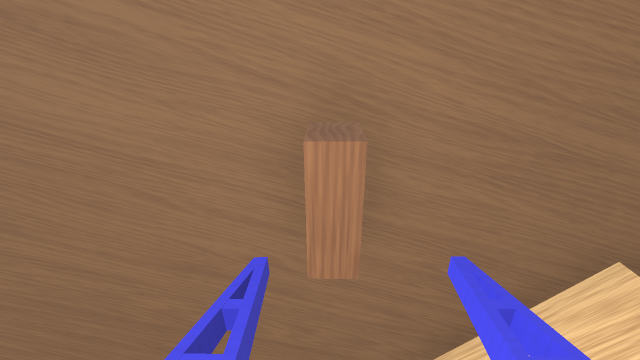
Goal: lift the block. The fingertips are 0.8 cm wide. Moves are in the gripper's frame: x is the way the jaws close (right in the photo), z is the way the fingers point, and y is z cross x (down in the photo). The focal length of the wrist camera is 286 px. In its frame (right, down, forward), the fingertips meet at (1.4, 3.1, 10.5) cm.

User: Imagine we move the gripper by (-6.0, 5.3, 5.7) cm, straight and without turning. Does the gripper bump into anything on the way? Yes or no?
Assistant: Yes
